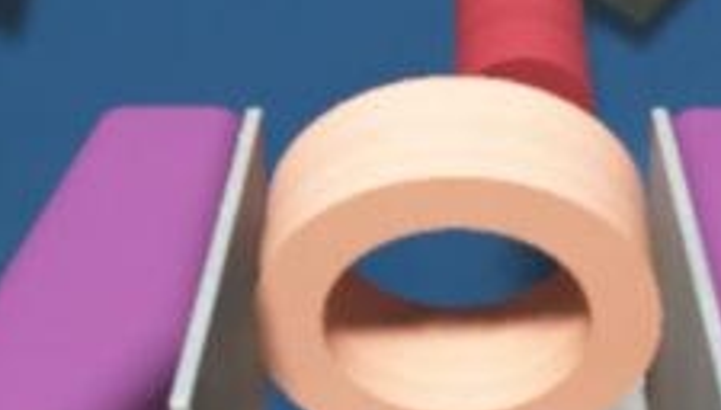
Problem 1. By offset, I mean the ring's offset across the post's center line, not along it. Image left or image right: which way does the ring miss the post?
Image left
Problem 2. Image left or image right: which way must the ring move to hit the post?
Image right
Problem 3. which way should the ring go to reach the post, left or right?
right
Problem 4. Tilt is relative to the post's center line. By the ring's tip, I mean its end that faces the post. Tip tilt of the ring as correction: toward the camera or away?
As correction, the tip should be tilted 2° away from the camera.
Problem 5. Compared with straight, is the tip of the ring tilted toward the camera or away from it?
The tip is tilted 2° toward the camera.
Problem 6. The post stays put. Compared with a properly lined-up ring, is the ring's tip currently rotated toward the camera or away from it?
The tip is rotated 2° toward the camera.
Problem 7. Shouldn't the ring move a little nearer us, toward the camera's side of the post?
Yes
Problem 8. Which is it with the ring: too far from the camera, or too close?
Too far from the camera, 8.1 mm.
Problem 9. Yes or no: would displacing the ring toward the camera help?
Yes
